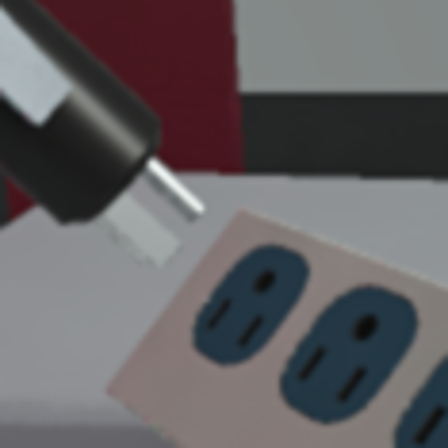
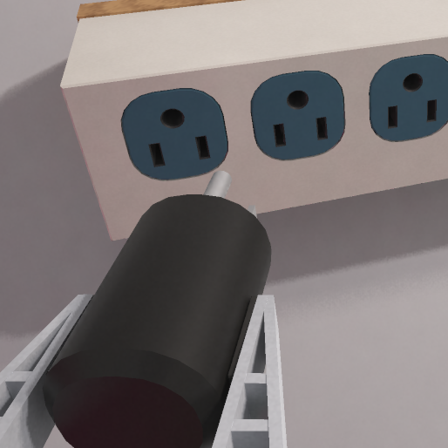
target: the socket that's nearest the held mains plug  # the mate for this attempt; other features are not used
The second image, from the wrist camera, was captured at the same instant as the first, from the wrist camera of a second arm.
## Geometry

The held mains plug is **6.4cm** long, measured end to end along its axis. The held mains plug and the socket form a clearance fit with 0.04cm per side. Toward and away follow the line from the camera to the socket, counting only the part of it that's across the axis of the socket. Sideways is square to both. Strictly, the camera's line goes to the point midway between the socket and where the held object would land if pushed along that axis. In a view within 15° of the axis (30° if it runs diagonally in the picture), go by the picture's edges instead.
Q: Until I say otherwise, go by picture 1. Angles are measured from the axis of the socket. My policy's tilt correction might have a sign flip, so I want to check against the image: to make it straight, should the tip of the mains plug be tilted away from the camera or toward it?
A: The tip should be tilted away from the camera.
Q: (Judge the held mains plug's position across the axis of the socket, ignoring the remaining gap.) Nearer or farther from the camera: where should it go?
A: farther
